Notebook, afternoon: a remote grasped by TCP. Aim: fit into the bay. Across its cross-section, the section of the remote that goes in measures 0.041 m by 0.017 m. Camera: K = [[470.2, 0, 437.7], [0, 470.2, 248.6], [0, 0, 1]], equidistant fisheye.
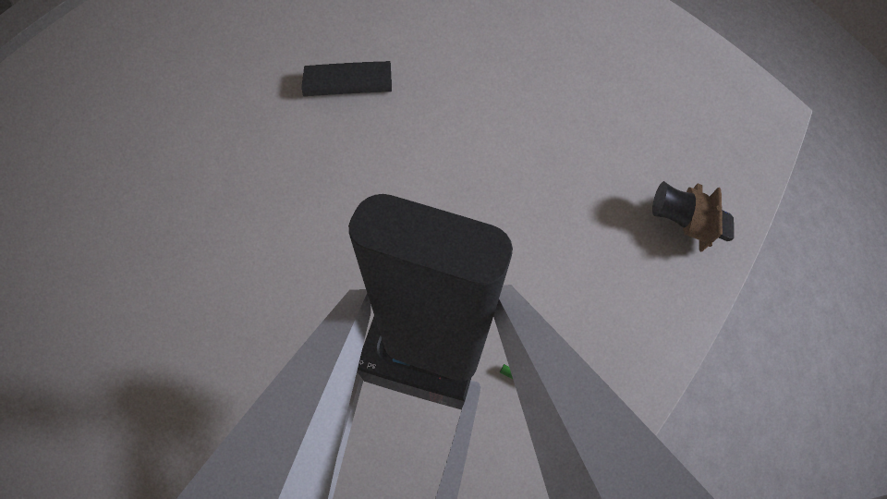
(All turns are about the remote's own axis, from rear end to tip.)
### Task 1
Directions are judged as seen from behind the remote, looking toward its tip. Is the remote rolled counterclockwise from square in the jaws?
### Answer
No

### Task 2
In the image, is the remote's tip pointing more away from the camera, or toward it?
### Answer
Away

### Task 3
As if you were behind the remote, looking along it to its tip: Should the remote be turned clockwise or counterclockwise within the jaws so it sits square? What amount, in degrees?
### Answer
22° counterclockwise

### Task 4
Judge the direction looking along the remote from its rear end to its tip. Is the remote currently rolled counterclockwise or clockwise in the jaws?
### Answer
Clockwise

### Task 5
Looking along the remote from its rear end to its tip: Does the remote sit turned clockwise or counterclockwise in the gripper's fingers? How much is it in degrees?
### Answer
22° clockwise
